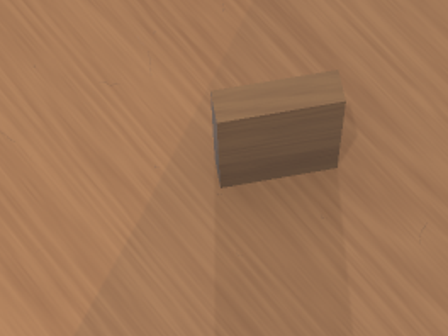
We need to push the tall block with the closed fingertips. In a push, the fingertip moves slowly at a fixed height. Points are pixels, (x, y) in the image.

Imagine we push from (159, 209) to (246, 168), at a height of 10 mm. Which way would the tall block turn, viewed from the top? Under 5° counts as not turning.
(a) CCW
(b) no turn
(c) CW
b
